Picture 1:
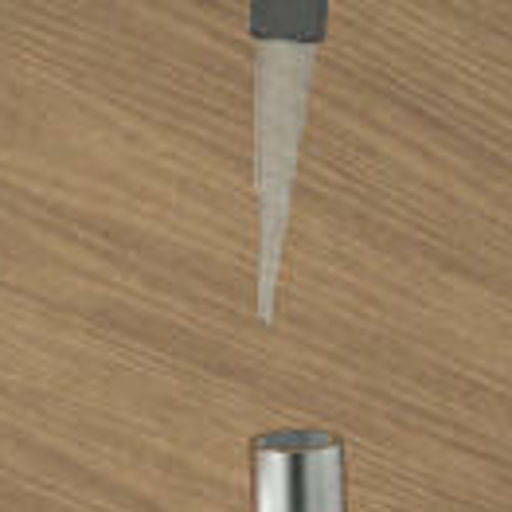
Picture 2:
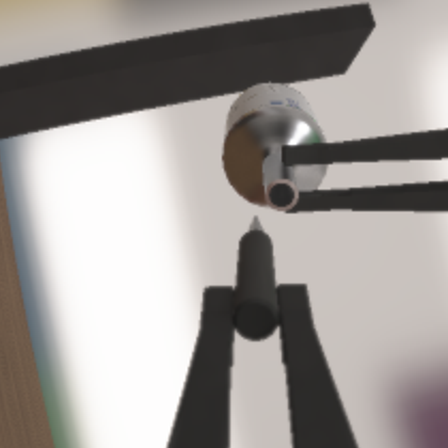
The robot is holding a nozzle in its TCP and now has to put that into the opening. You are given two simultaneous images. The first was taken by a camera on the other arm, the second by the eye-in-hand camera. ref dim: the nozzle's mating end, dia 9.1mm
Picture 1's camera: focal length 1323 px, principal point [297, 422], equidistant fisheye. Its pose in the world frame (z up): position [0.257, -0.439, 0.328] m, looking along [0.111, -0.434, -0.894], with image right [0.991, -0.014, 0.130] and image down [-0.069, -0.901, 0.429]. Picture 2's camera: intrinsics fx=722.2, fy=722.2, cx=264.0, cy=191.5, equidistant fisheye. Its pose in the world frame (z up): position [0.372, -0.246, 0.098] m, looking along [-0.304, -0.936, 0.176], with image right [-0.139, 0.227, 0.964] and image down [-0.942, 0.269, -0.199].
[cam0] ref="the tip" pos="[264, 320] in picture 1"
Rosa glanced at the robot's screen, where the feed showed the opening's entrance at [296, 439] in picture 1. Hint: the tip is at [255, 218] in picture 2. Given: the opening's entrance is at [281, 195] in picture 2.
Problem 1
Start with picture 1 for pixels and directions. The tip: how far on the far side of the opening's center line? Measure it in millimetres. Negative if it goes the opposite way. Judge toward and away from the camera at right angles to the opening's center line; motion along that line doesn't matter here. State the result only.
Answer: 11
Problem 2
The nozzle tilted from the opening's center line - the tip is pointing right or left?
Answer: left
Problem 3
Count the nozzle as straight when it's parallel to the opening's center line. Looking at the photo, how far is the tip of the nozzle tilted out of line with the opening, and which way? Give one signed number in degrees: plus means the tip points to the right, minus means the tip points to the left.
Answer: -7°
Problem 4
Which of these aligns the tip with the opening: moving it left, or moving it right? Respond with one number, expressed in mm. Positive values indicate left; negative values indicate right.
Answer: -4
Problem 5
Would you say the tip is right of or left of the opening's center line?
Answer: left
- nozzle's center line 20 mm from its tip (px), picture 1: [274, 188]
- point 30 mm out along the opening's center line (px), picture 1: [287, 233]
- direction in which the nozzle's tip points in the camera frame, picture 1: [-0.08, 0.97, 0.23]
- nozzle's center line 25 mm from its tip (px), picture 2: [255, 233]
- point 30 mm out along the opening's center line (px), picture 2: [285, 219]
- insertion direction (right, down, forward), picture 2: [-0.03, -0.30, 0.95]
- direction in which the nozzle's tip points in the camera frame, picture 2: [-0.01, -0.19, 0.98]
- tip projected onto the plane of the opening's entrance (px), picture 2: [255, 205]
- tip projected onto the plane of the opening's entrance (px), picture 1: [268, 422]
